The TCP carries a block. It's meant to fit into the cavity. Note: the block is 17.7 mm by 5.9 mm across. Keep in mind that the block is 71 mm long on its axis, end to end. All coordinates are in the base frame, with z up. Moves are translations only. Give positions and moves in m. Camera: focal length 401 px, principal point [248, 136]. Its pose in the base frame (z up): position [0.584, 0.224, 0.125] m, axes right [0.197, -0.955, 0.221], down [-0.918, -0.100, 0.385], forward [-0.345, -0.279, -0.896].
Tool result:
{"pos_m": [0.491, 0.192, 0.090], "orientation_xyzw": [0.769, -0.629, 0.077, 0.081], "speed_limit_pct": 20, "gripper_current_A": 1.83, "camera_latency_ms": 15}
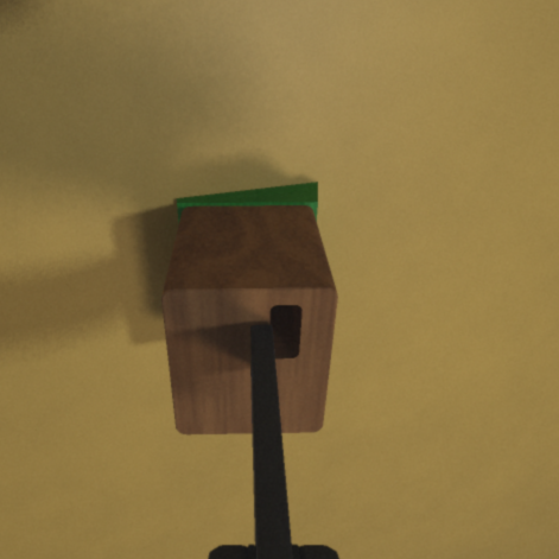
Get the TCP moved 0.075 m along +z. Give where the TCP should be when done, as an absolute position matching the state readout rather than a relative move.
[0.491, 0.192, 0.165]

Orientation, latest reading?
[0.769, -0.629, 0.077, 0.081]

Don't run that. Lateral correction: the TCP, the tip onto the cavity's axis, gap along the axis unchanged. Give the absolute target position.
[0.496, 0.187, 0.091]
